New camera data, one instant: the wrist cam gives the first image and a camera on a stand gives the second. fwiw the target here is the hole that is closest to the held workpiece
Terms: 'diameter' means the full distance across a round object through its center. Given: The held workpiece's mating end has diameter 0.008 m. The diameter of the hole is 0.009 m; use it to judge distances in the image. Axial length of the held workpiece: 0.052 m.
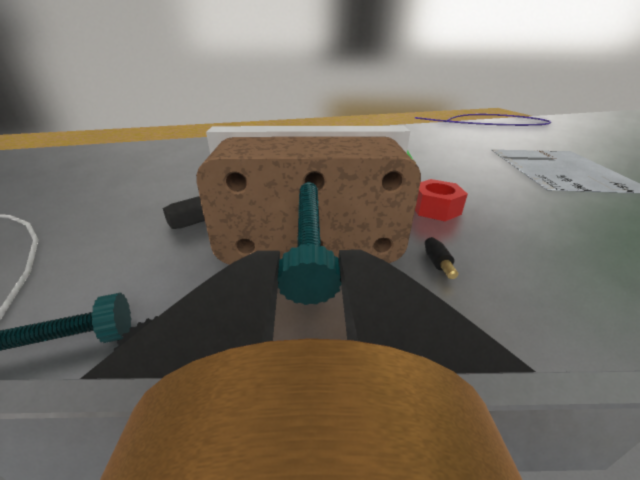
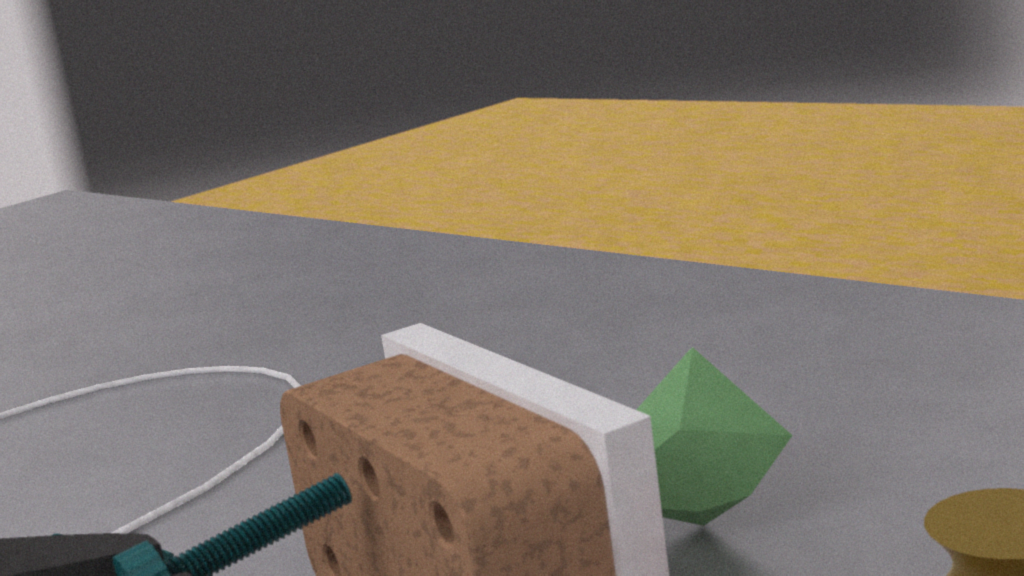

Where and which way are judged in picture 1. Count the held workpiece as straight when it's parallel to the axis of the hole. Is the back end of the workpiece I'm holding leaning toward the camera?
No.
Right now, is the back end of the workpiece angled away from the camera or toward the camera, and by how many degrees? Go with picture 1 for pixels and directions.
Away from the camera, 7.9 degrees
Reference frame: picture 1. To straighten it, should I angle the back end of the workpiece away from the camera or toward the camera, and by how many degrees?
Toward the camera, 7.9 degrees
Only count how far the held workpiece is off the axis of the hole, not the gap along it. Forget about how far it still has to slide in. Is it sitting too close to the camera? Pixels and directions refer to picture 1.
No
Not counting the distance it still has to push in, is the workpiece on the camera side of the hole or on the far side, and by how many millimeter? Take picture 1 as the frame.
On the far side, 1 mm.
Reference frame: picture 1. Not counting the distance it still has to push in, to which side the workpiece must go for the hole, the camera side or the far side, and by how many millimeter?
To the camera side, 1 mm.
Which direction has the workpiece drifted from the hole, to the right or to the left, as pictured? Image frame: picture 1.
It has drifted to the left.
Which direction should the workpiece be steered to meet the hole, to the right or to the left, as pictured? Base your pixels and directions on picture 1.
It should be steered to the right.
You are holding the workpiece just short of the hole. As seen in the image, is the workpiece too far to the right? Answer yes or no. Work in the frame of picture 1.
No
